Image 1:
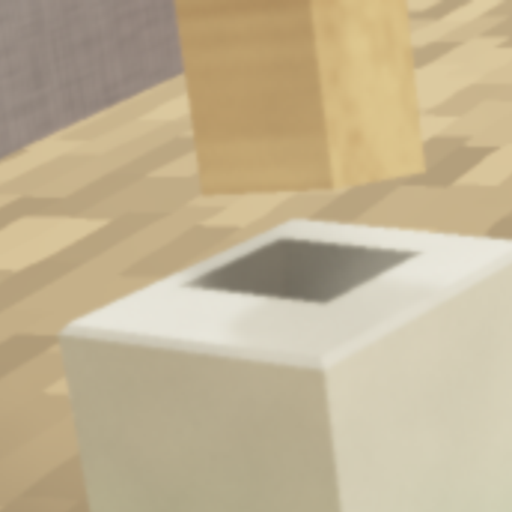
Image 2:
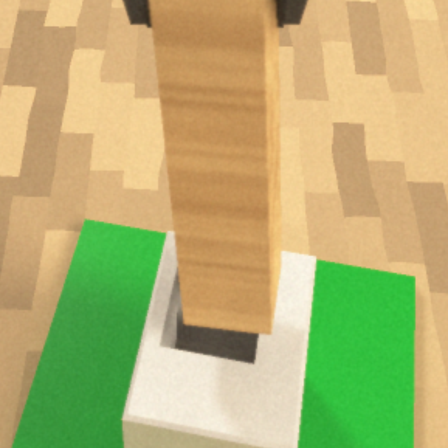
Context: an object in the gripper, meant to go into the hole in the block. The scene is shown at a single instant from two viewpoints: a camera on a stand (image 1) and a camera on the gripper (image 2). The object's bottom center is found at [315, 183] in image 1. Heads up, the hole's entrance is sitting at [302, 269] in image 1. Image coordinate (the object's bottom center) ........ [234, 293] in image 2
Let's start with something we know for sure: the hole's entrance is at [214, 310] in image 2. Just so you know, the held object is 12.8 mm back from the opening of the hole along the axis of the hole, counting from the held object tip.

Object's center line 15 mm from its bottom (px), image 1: [300, 70]
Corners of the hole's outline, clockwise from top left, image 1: [177, 286], [281, 237], [424, 252], [325, 304]
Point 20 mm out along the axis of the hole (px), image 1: [284, 127]
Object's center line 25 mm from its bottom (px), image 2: [230, 226]
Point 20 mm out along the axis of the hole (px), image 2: [217, 271]
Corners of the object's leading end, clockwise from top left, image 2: [200, 255], [281, 264], [271, 335], [183, 324]
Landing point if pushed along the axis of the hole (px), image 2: [231, 317]
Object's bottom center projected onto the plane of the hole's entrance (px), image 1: [325, 274]
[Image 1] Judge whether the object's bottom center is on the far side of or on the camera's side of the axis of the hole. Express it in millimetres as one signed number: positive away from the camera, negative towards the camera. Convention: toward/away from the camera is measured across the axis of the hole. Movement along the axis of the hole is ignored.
-3.7
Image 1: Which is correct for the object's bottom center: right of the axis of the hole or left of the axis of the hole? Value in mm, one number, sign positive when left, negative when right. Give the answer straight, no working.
-3.2
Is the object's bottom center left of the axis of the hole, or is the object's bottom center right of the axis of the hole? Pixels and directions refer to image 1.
Right
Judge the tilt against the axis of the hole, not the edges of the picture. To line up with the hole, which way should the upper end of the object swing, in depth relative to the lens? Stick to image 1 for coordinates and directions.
Toward the lens
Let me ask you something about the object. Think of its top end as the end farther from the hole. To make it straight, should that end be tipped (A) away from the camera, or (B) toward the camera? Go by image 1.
B
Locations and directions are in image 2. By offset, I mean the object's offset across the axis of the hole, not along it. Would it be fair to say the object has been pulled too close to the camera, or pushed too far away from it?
pulled
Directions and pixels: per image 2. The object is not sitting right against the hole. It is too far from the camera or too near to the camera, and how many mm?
Too near to the camera, by 1.4 mm.
